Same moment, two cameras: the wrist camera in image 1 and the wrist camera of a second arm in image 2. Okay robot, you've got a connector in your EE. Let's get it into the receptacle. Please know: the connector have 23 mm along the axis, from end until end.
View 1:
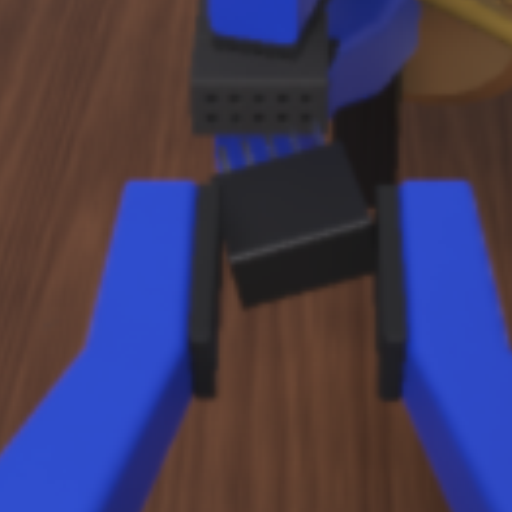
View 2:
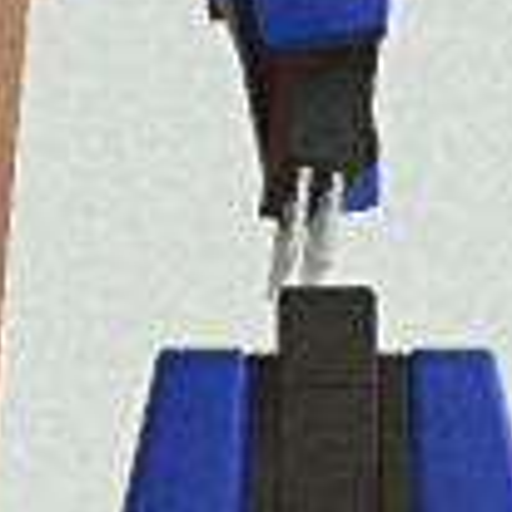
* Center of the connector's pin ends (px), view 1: (270, 146)
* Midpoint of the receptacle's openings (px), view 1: (259, 110)
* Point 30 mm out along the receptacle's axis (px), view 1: (251, 296)
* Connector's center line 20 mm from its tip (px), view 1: (300, 247)
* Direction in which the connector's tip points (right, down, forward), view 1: [-0.15, -0.53, 0.84]
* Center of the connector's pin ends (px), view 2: (298, 283)
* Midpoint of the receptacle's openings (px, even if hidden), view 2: (326, 331)
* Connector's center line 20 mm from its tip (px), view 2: (327, 53)
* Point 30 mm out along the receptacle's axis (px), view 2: (326, 19)
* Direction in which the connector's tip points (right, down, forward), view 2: [-0.11, 0.96, -0.26]
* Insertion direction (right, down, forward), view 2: [0.00, 0.91, -0.41]
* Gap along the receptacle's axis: 0.35 cm
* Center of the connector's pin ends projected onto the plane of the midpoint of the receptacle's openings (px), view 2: (297, 323)
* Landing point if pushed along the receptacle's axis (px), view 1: (270, 127)
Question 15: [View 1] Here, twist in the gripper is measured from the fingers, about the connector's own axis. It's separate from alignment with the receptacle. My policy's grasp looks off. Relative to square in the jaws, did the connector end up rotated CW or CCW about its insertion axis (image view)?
CCW
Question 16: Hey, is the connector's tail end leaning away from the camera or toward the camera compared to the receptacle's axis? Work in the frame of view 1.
Toward
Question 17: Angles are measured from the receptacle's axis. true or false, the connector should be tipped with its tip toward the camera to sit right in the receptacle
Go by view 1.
true
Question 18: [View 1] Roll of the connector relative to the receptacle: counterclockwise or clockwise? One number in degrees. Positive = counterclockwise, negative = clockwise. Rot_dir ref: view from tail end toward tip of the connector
12
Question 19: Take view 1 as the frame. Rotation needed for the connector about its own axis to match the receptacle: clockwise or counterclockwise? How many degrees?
Clockwise, 12°
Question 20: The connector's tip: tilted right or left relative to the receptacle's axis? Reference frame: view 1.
Left
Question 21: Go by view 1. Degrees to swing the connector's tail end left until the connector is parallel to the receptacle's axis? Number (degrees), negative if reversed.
9
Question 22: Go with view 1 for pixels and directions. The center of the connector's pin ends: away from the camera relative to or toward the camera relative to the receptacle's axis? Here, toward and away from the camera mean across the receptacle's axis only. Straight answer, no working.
Away
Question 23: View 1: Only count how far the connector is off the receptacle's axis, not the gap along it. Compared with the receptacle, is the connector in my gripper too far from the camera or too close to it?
It's too far from the camera.
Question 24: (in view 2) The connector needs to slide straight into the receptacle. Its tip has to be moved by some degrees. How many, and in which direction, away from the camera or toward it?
10 degrees, toward the camera.
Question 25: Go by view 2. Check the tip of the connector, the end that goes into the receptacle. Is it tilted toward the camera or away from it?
Away from it
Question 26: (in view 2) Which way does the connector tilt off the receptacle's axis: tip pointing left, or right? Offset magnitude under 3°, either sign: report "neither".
Left
